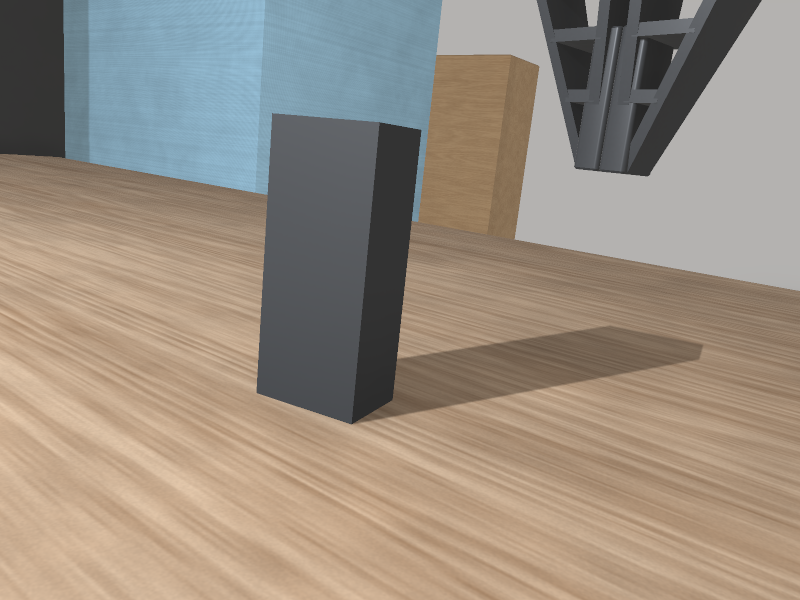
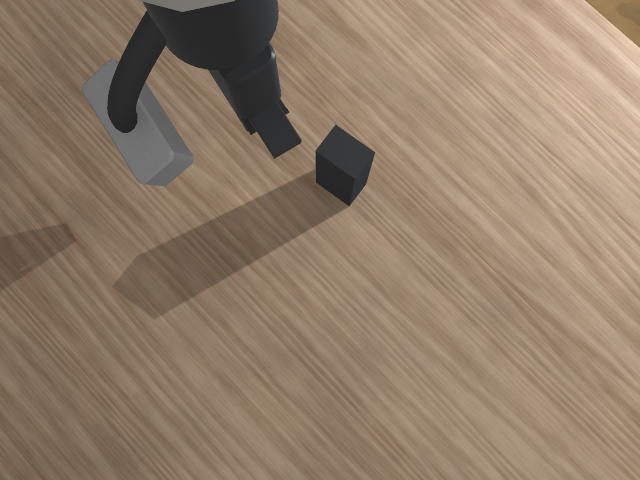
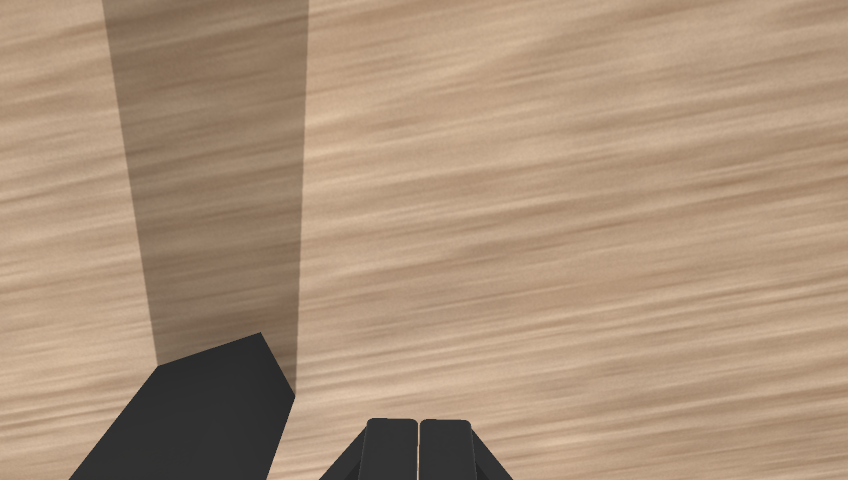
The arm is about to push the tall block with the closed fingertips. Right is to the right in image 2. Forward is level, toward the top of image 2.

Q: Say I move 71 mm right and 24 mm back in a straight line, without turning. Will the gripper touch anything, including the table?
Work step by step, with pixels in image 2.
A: Path of the gripper's tip: [250, 119] to [354, 153]
Height above the table: 72 mm to 72 mm
After 42 mm, a finger hits the tall block at [323, 141].
Answer: Yes
